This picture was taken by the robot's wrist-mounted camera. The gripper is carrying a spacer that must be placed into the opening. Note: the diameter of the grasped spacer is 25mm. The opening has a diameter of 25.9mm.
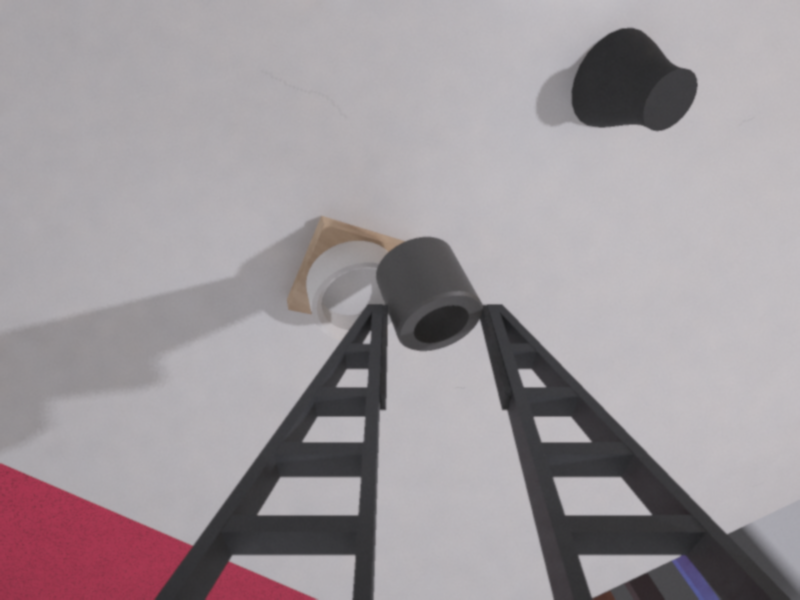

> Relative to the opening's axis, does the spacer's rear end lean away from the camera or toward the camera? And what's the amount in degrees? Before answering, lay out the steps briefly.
Leading end at (415, 268)
20 mm back along its center line: (438, 317)
If it were straight, that would be at (437, 309)
The difference has a component of 9.0 px away from the camera
At about 2.58 px/mm, that's 9.0 / 2.58 = 3.5 mm
Its rear end leans asin(3.5 / 20) = 10° that way, so its leading end points toward the camera
Final answer: away, 10°
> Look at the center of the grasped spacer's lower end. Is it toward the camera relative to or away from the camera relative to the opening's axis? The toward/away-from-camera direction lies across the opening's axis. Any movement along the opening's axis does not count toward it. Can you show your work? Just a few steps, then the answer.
Leading end at (415, 268), opening at (361, 304)
Gap along the axis ≈ 7.3 mm
Pushed straight in, it lands at (408, 255)
Its miss has a component of 25.3 px toward the camera
Scale that way ≈ 2.4 px/mm
Offset = 25.3 / 2.4 = 10.5 mm
Final answer: toward
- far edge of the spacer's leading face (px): (423, 292)
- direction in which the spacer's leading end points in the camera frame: [-0.29, -0.72, 0.63]
